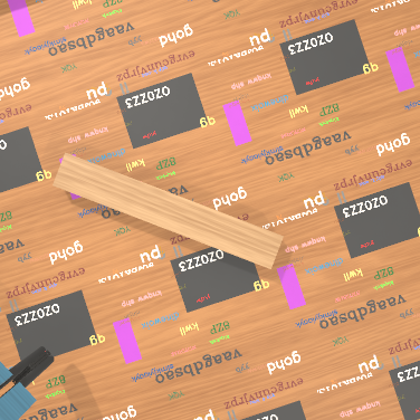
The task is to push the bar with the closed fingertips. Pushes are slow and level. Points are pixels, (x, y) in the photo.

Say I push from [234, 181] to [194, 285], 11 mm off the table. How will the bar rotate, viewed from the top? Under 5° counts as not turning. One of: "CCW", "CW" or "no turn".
CW
